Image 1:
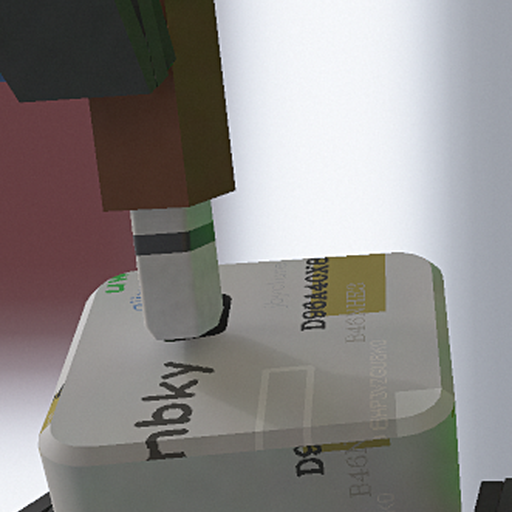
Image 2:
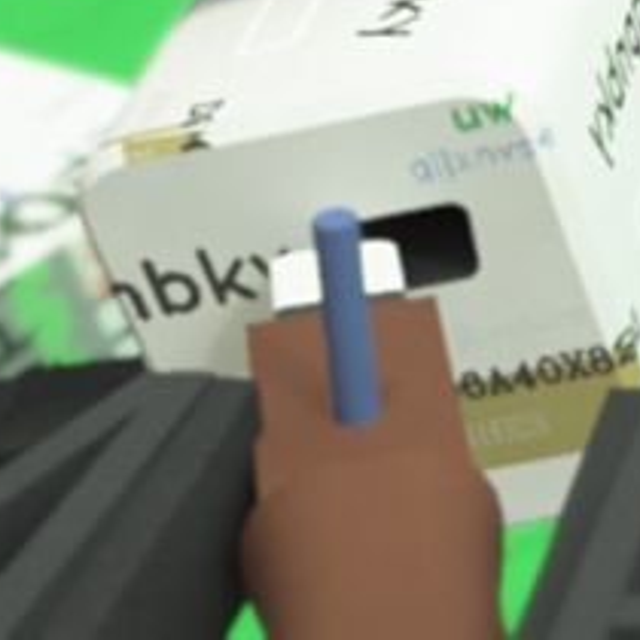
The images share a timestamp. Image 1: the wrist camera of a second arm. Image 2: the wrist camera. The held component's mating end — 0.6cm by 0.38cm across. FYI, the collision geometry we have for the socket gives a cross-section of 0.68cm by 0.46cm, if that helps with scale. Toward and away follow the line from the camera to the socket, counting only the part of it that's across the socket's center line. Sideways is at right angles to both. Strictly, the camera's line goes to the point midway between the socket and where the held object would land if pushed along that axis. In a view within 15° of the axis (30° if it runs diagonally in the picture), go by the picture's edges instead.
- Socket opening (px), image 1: [197, 315]
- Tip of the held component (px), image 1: [188, 331]
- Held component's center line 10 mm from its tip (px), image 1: [171, 192]
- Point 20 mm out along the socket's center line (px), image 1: [154, 60]
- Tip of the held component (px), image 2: [334, 274]
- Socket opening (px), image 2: [413, 249]
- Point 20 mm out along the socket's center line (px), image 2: [307, 505]
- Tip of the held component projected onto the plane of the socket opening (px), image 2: [340, 263]
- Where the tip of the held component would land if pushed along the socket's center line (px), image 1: [190, 343]
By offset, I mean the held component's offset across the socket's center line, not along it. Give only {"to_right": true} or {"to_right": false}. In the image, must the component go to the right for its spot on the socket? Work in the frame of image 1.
{"to_right": true}
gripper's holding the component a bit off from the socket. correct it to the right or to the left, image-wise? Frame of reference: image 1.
to the right
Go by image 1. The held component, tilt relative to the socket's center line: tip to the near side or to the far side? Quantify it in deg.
Near side, 19 deg
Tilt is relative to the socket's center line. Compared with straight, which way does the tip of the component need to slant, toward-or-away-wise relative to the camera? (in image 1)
Away from the camera
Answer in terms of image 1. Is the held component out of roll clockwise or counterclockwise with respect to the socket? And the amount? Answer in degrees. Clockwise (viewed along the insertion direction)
Clockwise, 14 deg
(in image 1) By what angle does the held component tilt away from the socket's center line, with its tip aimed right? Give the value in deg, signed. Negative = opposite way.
-3
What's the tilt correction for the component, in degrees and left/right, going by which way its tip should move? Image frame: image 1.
3° right
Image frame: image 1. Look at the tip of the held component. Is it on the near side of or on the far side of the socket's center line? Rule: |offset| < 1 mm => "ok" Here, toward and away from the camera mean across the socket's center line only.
Near side
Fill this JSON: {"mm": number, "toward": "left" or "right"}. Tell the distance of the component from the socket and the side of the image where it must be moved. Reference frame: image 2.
{"mm": 3.0, "toward": "right"}
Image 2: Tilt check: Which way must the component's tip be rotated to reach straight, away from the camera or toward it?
The tip must be rotated 13° toward the camera.
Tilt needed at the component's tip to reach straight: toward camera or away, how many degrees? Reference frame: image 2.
Toward, 13°
